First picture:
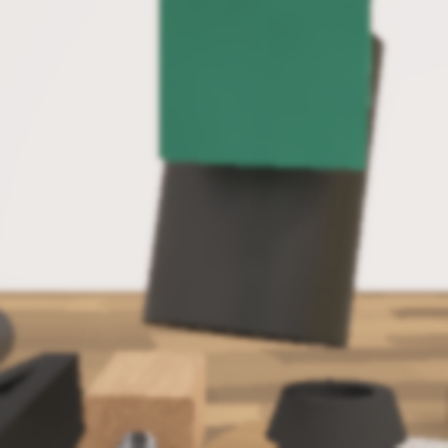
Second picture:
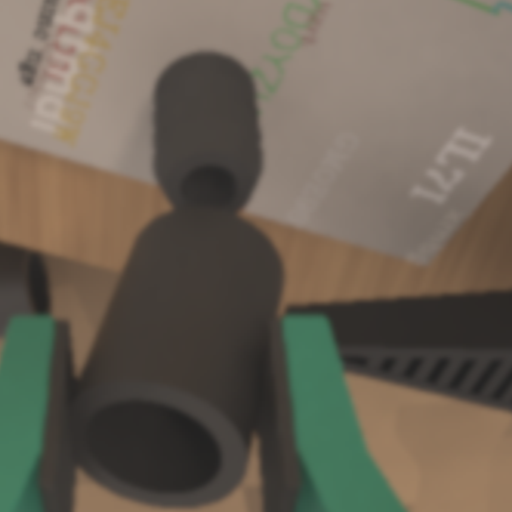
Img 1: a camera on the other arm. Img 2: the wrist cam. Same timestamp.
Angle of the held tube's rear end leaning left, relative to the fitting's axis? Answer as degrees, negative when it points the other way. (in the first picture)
-5
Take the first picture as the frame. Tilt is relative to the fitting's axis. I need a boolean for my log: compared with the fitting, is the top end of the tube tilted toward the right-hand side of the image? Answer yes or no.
yes
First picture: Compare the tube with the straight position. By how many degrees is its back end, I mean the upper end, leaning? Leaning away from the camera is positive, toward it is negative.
+13°
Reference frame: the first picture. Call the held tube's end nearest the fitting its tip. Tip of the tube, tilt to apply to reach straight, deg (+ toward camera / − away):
-13°
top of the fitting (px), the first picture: [338, 390]
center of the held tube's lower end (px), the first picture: [245, 336]
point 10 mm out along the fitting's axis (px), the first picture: [342, 286]
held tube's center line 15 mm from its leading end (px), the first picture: [266, 179]
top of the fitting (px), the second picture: [209, 188]
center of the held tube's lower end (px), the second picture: [207, 270]
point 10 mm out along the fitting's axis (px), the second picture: [212, 245]
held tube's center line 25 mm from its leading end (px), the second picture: [162, 418]
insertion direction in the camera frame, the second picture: [0.00, -0.76, 0.65]
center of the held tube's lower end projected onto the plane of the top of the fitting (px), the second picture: [205, 242]
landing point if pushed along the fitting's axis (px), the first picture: [244, 388]
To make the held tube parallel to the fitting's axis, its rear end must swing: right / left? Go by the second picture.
right
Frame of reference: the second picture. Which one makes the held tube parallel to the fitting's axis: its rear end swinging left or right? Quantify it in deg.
right, 12°
